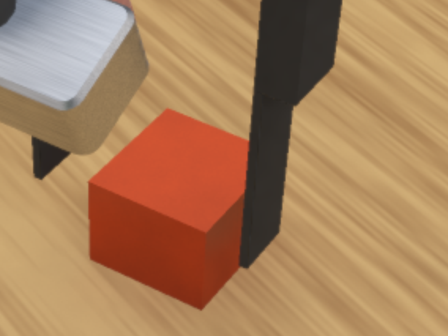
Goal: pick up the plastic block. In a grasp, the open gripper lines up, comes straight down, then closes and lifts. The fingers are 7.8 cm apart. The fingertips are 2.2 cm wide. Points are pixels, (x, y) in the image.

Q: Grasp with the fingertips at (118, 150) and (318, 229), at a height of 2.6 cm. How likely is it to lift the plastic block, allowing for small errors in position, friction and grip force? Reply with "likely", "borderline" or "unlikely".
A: likely
